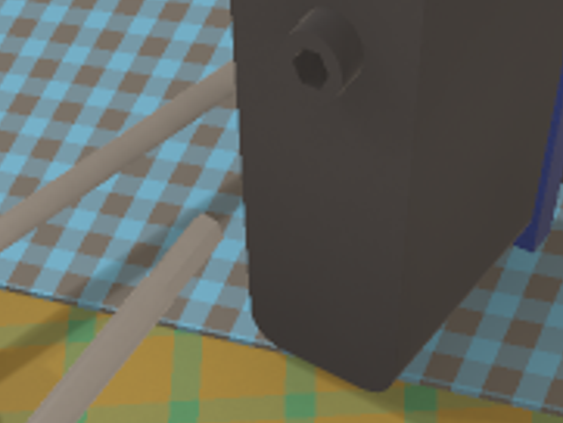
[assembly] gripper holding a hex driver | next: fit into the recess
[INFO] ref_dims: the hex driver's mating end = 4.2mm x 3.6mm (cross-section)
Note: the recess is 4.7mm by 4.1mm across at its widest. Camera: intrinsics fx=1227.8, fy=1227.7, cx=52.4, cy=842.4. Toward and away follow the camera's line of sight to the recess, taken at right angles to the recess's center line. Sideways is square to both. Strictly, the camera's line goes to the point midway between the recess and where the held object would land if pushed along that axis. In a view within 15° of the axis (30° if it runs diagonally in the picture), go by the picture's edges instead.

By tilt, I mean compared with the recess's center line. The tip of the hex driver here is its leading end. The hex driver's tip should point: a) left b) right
b
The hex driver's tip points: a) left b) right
a
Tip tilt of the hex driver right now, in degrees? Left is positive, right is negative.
+3°
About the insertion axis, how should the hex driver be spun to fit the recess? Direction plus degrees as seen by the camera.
CCW 11°
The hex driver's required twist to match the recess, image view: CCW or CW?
CCW
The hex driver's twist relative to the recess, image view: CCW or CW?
CW
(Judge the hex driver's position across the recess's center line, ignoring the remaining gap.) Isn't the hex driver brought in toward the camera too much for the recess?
No
